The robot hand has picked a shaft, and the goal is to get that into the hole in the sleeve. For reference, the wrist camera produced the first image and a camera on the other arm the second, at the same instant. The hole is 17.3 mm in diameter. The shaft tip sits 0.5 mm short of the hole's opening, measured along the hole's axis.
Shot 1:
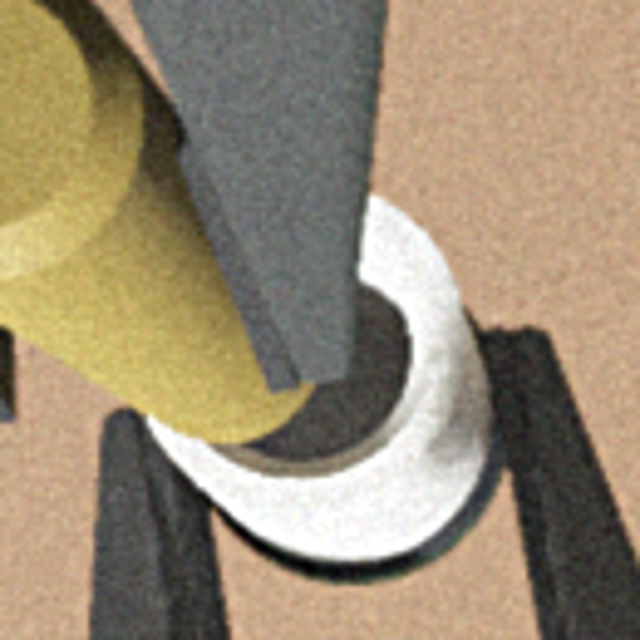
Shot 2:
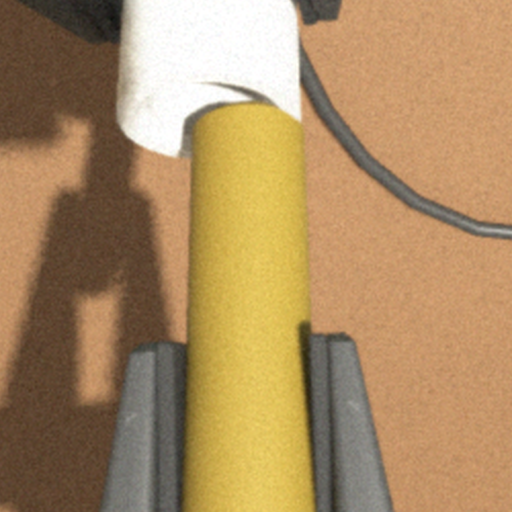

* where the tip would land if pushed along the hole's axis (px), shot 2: [248, 119]
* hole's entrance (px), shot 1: [298, 346]
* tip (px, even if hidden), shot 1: [226, 343]

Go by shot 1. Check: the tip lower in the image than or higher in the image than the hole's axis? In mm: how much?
higher, 0.2 mm

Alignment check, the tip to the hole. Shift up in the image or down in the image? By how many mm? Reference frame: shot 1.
down, 0.2 mm
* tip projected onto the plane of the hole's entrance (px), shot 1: [227, 344]
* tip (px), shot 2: [248, 123]

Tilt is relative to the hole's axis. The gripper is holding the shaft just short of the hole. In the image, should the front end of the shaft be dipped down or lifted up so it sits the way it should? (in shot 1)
down
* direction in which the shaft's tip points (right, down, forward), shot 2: [-0.06, -0.86, 0.51]
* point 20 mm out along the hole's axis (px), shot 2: [207, 251]
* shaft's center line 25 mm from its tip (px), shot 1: [161, 284]
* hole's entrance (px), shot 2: [209, 119]
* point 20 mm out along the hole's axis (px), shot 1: [256, 283]

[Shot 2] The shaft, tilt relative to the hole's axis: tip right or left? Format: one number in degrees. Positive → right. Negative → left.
0.2

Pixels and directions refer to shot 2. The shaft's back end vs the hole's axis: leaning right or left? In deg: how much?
left, 0.2°
